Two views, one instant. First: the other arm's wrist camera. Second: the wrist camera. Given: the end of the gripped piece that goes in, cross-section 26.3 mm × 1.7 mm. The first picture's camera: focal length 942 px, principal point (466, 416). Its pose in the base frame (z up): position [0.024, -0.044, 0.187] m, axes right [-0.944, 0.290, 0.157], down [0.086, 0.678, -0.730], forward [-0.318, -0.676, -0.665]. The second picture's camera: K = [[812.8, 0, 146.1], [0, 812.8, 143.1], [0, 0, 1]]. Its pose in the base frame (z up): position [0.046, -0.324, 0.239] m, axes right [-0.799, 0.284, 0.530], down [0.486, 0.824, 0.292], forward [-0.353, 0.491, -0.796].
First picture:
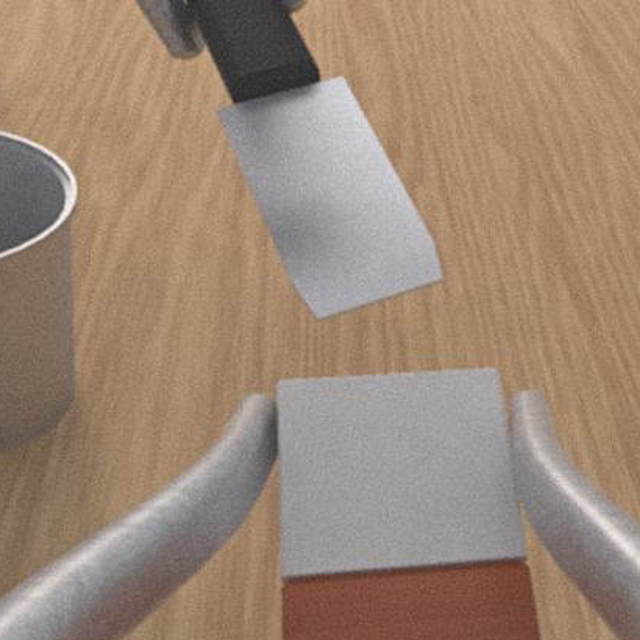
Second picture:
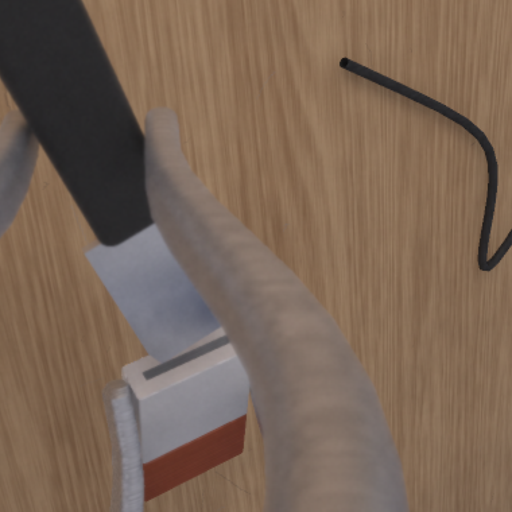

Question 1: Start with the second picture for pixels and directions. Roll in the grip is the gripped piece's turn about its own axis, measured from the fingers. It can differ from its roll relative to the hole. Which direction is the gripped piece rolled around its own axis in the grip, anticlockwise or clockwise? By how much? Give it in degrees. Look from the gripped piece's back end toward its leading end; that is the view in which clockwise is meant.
26° anticlockwise

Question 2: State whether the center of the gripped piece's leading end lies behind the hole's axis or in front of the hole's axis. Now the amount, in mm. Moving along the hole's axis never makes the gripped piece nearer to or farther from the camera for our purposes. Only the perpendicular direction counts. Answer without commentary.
5 mm in front

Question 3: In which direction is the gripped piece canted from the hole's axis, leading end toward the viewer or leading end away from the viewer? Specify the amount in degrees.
8° away

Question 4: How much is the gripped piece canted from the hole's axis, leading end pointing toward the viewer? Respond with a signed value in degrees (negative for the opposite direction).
-8
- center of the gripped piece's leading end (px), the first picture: (381, 299)
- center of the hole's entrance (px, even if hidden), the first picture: (388, 392)
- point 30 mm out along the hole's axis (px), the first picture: (376, 255)
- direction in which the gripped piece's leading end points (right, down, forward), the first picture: [0.41, 0.80, -0.45]
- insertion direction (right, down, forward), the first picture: [0.12, 0.86, -0.50]
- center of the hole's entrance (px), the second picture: (187, 356)
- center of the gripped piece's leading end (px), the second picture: (198, 339)
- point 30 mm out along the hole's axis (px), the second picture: (188, 287)
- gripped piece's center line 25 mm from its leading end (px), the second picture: (172, 290)
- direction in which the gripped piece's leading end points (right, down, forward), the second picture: [0.30, 0.64, 0.71]
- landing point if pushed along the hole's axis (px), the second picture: (197, 372)
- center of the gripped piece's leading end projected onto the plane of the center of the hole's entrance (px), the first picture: (388, 373)

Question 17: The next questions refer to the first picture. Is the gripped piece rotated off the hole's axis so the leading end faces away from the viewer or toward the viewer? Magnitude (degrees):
0°
